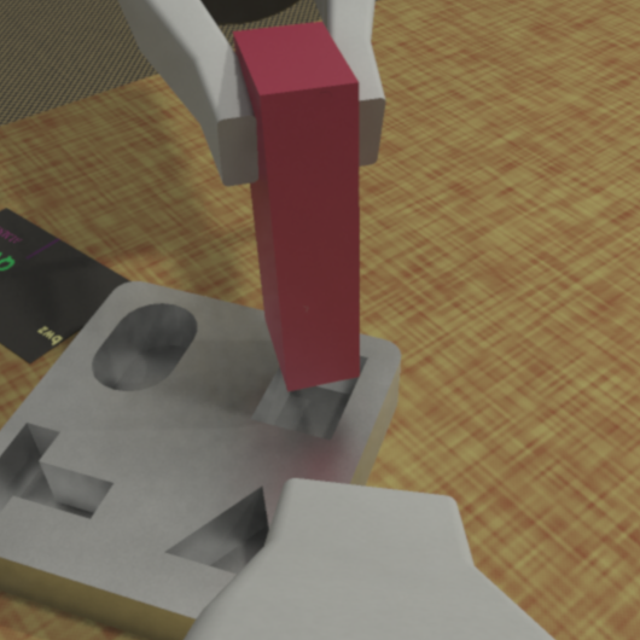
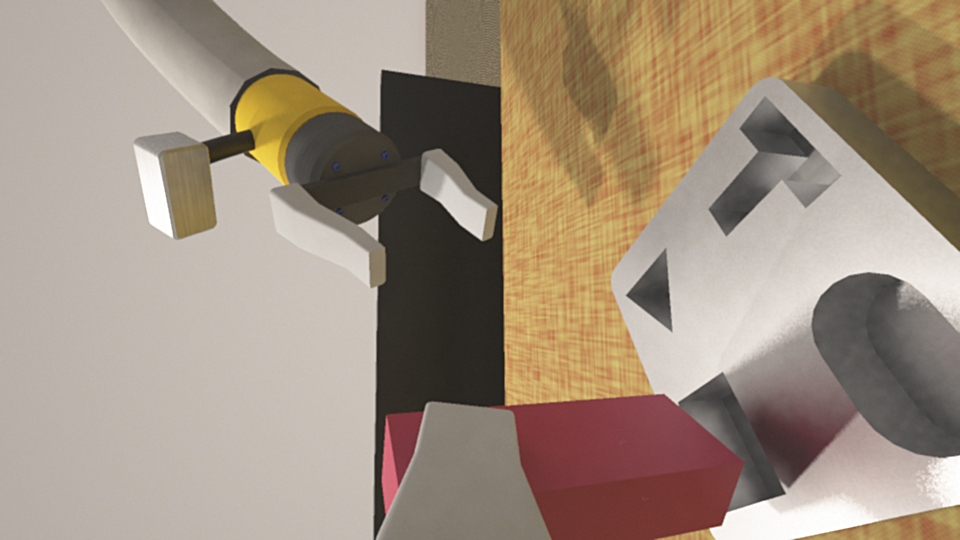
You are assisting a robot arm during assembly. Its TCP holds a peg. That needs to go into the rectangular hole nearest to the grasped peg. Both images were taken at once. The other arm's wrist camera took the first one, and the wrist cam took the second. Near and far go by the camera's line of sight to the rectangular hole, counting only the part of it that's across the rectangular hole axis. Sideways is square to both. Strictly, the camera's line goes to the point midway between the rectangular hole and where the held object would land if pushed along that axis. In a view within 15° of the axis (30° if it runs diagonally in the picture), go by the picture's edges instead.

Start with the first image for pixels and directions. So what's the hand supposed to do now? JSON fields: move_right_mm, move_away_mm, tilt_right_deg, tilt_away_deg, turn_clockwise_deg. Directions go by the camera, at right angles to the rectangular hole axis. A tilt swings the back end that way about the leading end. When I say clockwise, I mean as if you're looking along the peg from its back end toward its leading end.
{"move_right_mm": -0.3, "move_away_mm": -2.8, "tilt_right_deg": 1, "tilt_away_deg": -1, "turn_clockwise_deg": 34}
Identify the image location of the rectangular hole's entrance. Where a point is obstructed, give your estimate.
x=311, y=387
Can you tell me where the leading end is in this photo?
x=310, y=347
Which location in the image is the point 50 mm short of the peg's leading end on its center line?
x=302, y=213
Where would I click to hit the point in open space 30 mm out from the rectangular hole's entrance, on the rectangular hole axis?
x=308, y=319
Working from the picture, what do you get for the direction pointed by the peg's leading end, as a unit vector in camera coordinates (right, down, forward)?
[-0.01, 0.69, 0.72]
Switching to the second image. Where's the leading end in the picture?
x=690, y=454
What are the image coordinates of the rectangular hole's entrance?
x=724, y=441
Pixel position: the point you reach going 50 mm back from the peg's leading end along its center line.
x=548, y=472
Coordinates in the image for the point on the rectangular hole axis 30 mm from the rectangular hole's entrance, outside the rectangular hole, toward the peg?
x=647, y=450
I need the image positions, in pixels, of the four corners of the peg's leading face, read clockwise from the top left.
x=664, y=393, x=744, y=462, x=722, y=526, x=649, y=448
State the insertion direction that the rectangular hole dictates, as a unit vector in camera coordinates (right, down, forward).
[0.96, 0.02, 0.29]
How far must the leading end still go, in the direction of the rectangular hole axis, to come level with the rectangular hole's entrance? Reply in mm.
15.5 mm
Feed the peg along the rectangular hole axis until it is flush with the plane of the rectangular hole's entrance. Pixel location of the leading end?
x=729, y=449
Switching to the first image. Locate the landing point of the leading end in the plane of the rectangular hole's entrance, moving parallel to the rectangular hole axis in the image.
x=312, y=380
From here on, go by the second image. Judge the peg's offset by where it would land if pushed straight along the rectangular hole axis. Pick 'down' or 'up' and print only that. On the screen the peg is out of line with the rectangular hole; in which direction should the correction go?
up
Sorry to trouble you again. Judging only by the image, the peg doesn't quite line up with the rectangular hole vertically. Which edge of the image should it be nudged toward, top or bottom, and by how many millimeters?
Top, 2.5 mm
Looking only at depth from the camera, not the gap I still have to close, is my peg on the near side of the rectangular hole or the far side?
It's on the near side.
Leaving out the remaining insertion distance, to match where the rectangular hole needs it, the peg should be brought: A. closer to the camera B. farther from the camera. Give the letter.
B
